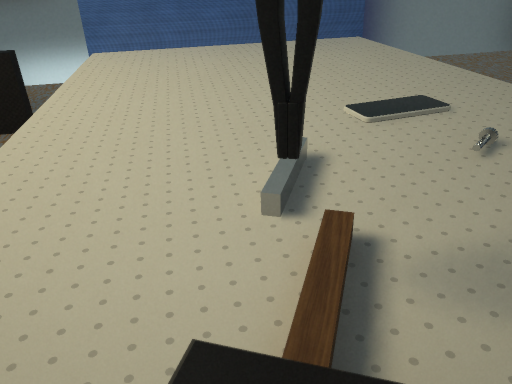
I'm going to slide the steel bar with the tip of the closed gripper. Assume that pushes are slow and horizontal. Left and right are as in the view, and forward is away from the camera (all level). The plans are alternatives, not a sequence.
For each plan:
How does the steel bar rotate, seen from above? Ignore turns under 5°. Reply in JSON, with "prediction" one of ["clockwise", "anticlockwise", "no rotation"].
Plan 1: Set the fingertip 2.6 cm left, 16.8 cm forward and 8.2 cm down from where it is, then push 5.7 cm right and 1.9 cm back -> {"prediction": "clockwise"}
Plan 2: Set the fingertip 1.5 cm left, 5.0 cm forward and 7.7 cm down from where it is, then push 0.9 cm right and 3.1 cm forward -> {"prediction": "no rotation"}
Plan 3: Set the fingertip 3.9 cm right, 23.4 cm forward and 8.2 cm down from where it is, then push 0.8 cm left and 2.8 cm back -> {"prediction": "no rotation"}
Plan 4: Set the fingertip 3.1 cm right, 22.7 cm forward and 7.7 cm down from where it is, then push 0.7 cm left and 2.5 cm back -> {"prediction": "no rotation"}
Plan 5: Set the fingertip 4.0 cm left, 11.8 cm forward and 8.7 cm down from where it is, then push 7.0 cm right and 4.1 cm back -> {"prediction": "anticlockwise"}
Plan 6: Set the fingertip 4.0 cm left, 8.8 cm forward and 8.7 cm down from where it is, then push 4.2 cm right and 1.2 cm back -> {"prediction": "anticlockwise"}
